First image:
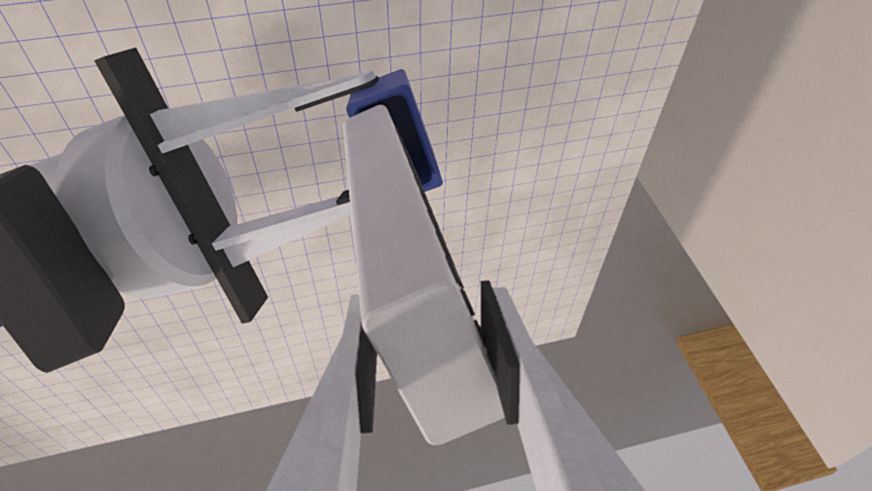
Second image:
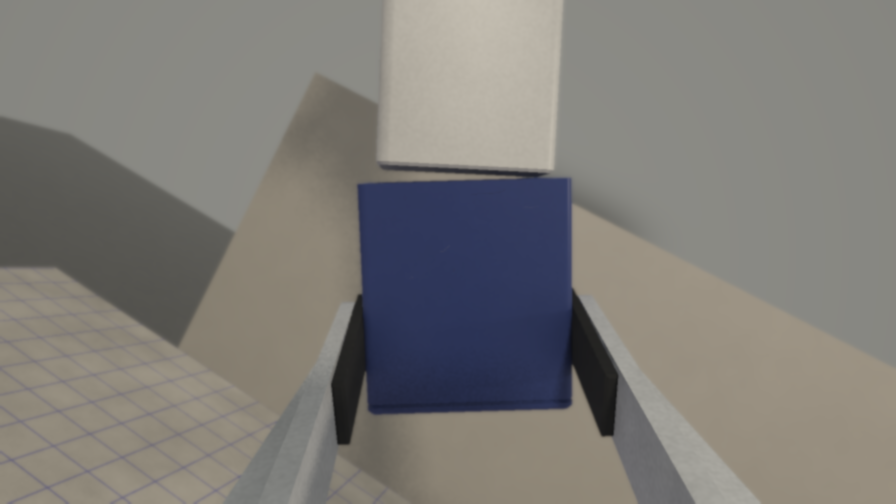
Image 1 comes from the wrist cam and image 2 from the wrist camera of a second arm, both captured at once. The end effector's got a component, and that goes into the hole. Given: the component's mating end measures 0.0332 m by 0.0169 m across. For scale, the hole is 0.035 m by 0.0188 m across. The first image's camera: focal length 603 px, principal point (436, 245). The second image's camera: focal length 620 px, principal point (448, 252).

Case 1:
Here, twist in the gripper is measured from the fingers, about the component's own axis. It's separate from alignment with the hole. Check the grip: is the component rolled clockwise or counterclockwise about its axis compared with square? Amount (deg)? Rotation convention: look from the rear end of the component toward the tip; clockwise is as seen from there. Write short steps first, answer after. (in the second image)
Across its tip, its midline runs from (380, 167) to (543, 175)
Square in the fingers, that would run from (387, 169) to (544, 173)
So it's rolled about 21° counterclockwise
Answer: 21° counterclockwise
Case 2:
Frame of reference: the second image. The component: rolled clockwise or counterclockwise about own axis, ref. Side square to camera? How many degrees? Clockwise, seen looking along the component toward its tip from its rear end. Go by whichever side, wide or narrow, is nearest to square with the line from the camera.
5° counterclockwise
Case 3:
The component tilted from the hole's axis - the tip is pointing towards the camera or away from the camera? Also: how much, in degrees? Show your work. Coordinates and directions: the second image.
If it were straight, the component would be seen about 90° from end-on
It's seen about 94° from end-on
Its rear end leans 94 - 90 = 4° away from the camera, so its tip points towards the camera
Answer: 4° towards
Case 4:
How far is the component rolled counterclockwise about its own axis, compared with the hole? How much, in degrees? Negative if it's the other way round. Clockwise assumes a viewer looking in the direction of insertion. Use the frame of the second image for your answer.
3
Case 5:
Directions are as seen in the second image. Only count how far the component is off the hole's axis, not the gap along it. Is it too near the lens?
Yes
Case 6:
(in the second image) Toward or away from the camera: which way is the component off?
Toward the camera
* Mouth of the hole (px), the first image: (395, 146)
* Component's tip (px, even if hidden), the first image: (381, 153)
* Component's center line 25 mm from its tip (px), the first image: (387, 175)
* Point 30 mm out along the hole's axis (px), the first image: (397, 169)
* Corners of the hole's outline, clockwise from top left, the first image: (354, 110), (403, 92), (435, 181), (389, 197)
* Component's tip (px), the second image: (462, 171)
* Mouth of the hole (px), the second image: (462, 180)
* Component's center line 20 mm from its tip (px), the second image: (467, 67)
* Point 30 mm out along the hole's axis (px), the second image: (458, 28)
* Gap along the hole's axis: 1.8 mm
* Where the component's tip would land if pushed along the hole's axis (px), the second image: (463, 180)
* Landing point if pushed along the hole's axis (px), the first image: (381, 151)
